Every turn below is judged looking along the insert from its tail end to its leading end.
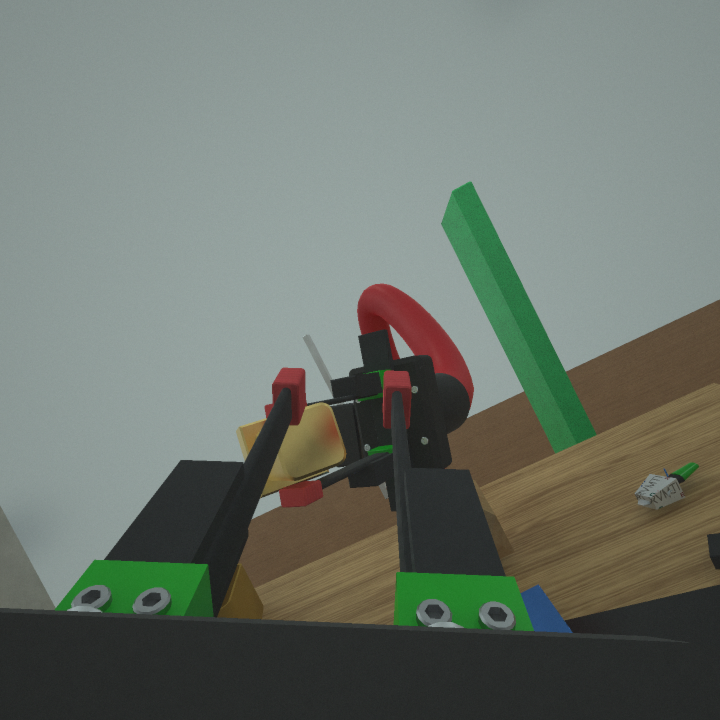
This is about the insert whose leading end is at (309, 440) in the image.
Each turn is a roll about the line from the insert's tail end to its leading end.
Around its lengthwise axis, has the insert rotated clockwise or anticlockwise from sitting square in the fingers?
Clockwise
